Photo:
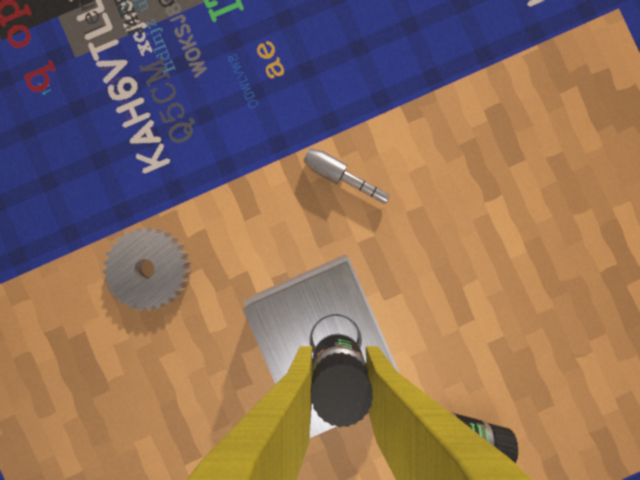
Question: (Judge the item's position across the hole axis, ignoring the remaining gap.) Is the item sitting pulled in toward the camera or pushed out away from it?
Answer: Pushed out away from the camera, 1.7 mm.
